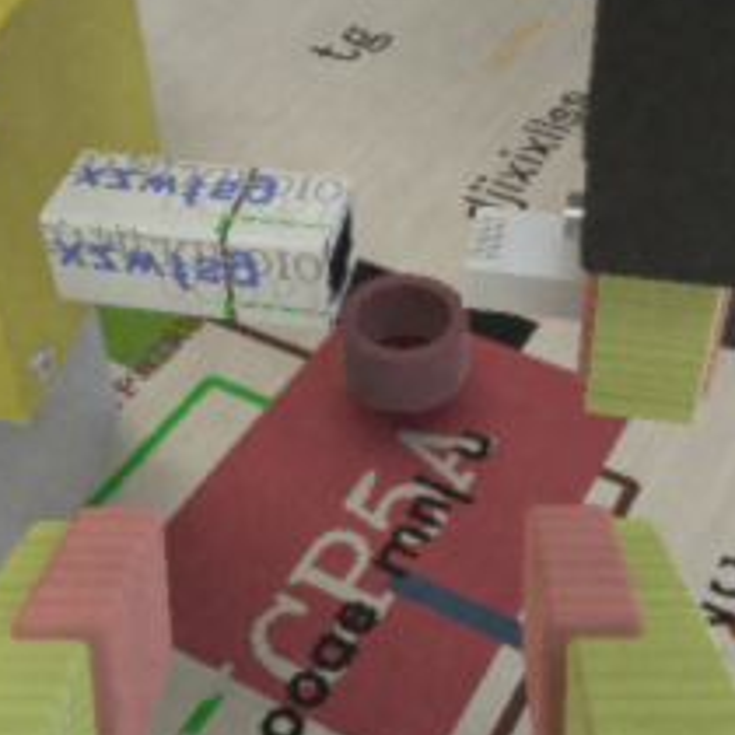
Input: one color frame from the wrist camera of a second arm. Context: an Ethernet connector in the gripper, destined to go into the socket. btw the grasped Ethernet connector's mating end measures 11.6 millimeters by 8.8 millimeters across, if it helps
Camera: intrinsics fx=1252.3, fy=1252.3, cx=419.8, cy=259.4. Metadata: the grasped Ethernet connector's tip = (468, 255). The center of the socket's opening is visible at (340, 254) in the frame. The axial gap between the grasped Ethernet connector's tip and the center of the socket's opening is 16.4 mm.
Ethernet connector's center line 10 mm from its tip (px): (549, 264)
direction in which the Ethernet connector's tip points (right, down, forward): [-0.99, -0.12, 0.12]
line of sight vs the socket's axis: 78°
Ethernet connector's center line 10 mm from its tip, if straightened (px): (549, 264)
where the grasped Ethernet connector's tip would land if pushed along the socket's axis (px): (339, 241)
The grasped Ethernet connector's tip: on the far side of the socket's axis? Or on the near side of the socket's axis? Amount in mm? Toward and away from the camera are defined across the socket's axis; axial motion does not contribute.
1.3 mm to the near side
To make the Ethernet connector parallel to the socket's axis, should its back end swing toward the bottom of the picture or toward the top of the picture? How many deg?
0°
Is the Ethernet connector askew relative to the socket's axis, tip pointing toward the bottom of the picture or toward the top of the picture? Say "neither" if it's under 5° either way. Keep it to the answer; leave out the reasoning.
neither
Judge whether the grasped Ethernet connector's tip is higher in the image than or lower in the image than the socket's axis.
higher
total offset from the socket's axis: 2.1 mm
